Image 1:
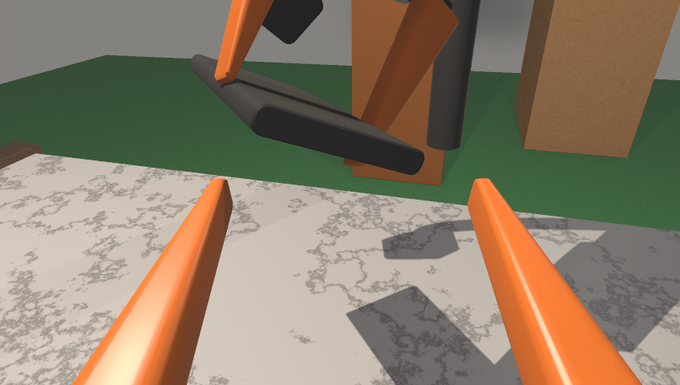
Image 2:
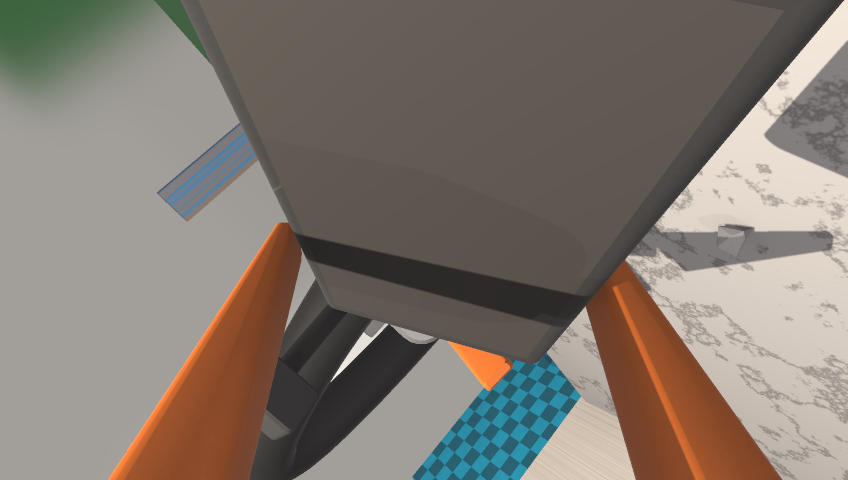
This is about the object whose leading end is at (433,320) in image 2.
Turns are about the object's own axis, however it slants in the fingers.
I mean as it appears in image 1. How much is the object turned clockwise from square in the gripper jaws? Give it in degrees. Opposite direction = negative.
-16

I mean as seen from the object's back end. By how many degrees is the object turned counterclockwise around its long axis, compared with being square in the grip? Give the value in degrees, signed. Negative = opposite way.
-16

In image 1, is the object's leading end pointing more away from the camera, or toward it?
toward

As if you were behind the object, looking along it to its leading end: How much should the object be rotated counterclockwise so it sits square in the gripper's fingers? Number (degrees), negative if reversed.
16
